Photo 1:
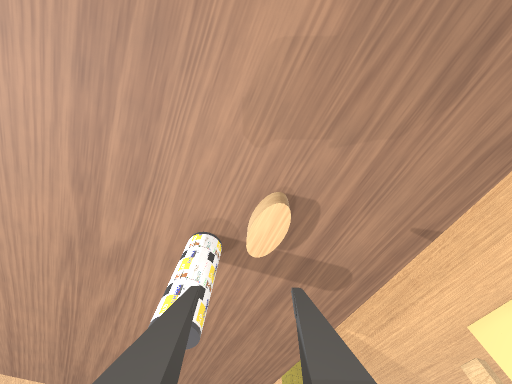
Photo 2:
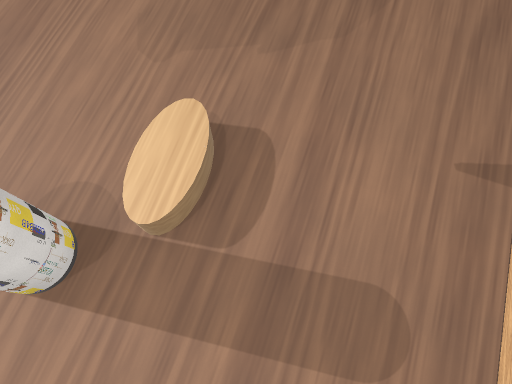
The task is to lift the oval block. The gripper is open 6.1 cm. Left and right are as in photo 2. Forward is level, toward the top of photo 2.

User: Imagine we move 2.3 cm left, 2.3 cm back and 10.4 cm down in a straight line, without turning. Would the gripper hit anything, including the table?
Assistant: No
